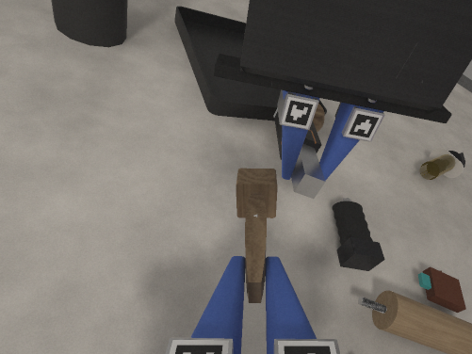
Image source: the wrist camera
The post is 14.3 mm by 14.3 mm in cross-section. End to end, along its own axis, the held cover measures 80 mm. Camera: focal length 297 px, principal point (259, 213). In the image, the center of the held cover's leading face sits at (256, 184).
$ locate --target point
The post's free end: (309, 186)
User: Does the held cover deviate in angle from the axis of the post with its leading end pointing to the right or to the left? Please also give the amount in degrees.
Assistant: 0 degrees

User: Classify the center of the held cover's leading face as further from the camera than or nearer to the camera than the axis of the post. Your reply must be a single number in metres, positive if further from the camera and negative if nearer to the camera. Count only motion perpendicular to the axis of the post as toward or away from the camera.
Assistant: -0.010

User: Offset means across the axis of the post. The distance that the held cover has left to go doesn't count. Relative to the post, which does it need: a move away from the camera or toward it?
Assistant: away

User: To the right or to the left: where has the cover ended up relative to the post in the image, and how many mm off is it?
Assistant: To the left, 31 mm

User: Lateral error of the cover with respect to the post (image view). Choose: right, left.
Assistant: Left

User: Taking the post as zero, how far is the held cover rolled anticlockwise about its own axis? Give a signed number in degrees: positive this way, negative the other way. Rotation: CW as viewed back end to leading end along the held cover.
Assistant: 23

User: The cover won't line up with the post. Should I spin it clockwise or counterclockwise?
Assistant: Spin it 23° clockwise.

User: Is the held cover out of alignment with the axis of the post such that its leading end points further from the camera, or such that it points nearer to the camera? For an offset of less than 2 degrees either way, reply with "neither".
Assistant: Further

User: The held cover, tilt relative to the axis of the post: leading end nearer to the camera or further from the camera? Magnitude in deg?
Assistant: 5 degrees further
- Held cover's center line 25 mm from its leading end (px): (256, 208)
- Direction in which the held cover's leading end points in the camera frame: [0.00, -0.58, 0.82]
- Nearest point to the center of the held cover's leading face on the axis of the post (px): (310, 190)
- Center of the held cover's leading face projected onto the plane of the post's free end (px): (256, 181)
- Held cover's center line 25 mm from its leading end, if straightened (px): (257, 211)
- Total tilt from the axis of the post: 5 degrees
